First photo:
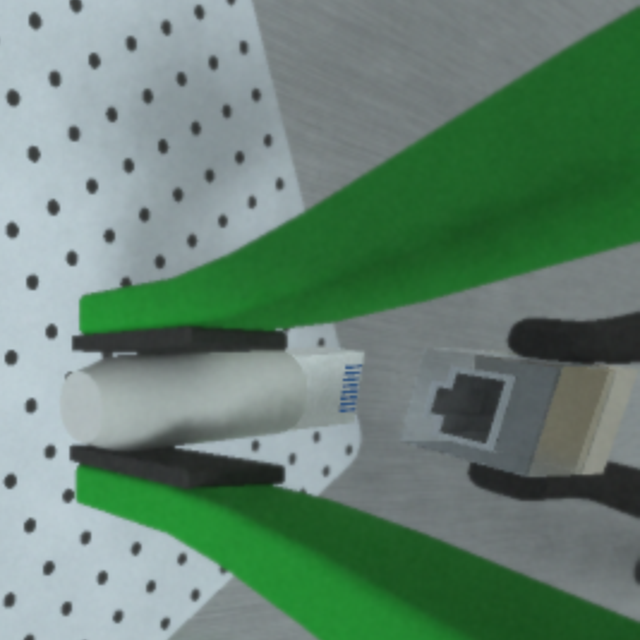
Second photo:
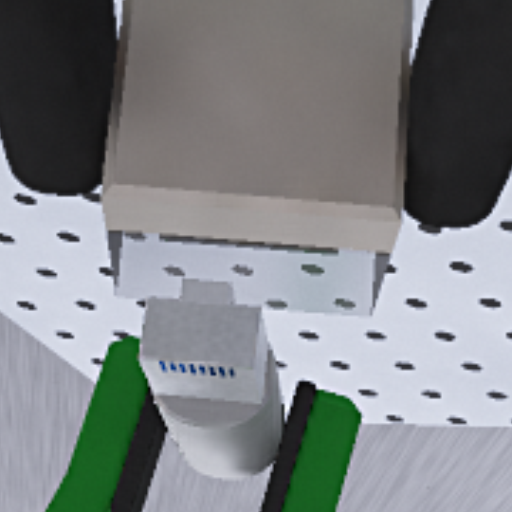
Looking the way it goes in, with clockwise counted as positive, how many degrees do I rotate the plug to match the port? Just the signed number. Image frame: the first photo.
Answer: +2
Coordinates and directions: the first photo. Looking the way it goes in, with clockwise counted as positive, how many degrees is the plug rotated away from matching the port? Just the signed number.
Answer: -2
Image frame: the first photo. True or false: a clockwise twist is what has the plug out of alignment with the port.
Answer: False
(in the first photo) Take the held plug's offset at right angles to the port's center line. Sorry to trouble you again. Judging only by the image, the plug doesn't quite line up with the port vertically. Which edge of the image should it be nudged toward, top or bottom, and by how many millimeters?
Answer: Bottom, 4 mm
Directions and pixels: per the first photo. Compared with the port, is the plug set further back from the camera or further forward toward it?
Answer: Further forward
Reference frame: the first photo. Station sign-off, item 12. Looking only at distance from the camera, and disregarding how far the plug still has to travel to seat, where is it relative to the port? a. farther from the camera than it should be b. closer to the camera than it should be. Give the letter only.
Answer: b
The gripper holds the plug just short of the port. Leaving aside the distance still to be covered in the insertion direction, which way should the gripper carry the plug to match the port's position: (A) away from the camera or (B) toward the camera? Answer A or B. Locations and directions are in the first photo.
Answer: A
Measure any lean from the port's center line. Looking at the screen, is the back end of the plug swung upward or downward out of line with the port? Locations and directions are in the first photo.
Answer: downward
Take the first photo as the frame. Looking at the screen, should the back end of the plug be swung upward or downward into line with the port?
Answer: upward
